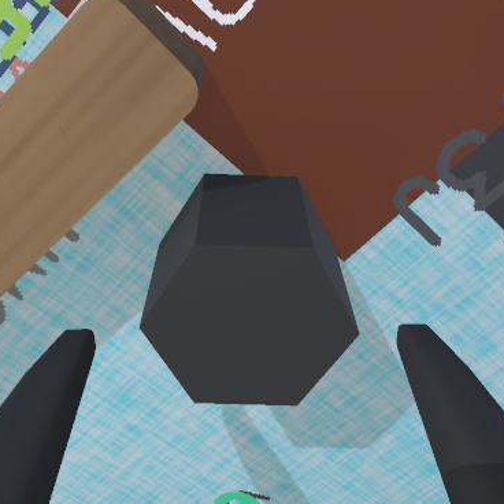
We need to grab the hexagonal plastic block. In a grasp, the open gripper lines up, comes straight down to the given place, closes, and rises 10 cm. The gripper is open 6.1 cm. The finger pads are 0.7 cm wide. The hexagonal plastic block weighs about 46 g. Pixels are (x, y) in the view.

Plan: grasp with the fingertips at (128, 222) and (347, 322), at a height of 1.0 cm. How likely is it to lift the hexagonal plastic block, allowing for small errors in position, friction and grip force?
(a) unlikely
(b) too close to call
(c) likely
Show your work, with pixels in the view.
Way in: clear.
The fingers overlap it by 2.7 cm from their tips.
Width at the pads: 3.9 cm
Once gripped, the pads press on it about 5° from head-on.
Weight: about 46 g
Center of mass: (248, 284), 0.3 cm horizontally from the middle of where it's gripped
The pads can hold that.
Answer: c
